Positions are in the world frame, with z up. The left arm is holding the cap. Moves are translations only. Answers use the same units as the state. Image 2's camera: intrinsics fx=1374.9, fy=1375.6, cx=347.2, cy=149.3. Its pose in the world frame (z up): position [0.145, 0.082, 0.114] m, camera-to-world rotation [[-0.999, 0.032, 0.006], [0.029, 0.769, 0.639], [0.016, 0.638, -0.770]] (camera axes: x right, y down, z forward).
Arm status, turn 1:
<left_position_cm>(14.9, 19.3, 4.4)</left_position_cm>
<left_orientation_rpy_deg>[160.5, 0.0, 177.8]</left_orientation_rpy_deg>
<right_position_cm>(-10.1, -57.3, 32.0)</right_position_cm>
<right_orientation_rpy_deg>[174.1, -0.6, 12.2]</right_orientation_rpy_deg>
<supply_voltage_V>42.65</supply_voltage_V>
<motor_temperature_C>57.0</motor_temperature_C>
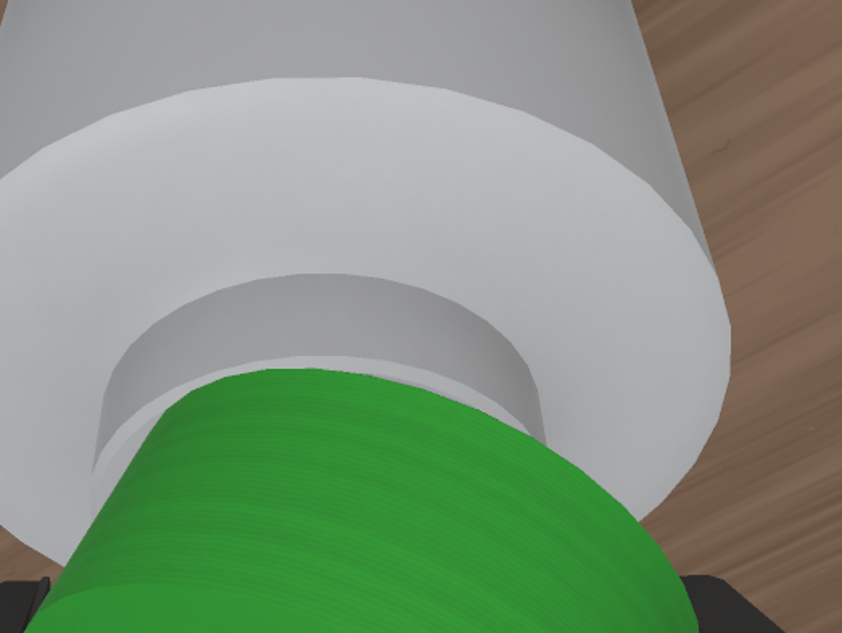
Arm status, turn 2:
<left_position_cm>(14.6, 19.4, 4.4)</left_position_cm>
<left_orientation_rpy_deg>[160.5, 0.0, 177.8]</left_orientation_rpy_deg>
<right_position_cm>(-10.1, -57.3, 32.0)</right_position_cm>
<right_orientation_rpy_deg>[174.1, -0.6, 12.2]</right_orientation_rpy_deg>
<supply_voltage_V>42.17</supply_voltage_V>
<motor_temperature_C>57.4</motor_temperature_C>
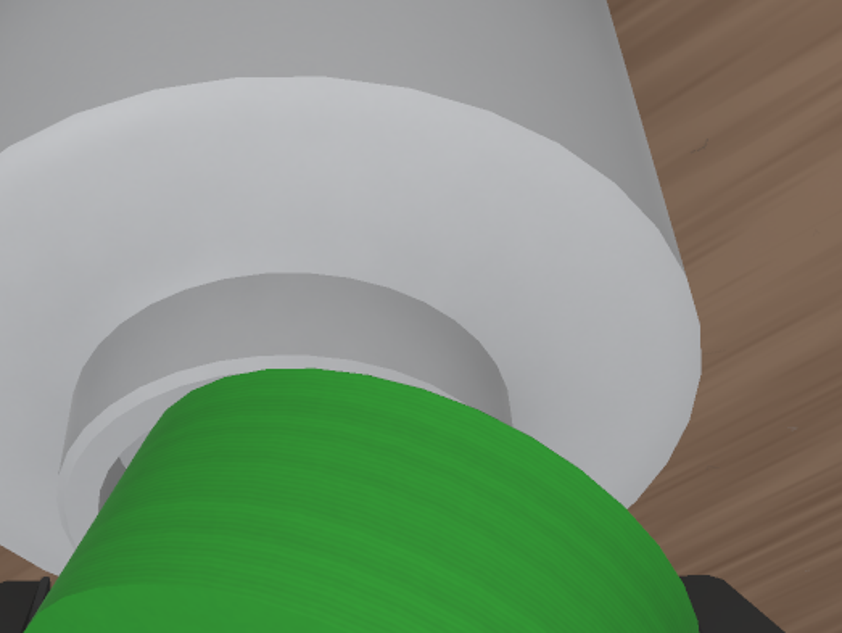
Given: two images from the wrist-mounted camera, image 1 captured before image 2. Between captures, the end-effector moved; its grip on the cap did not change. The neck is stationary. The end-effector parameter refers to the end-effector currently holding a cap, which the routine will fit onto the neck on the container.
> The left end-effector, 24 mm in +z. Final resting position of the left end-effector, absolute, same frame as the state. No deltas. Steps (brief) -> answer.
Now at (14.6, 19.4, 4.4)
Move by (0.0, 0.0, 2.4)
x: 14.6 + 0.0 = 14.6
y: 19.4 + 0.0 = 19.4
z: 4.4 + 2.4 = 6.8
Answer: (14.6, 19.4, 6.8)
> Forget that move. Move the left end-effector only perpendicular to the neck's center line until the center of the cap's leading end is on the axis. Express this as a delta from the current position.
(1.1, 1.3, 0.0)
